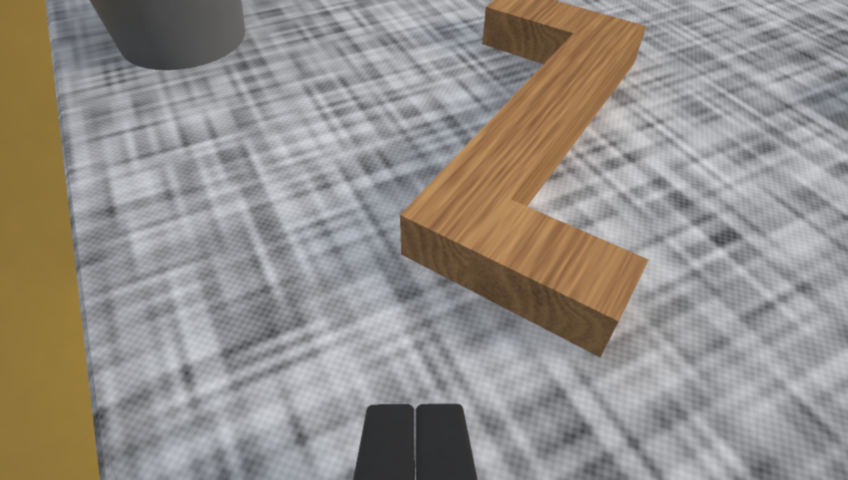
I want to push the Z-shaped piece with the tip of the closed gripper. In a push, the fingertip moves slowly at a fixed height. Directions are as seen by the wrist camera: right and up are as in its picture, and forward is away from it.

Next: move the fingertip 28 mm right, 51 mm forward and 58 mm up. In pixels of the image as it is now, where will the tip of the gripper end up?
(511, 203)

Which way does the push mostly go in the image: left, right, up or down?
up

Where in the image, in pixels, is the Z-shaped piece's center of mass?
(542, 122)

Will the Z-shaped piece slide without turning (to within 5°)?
Yes.
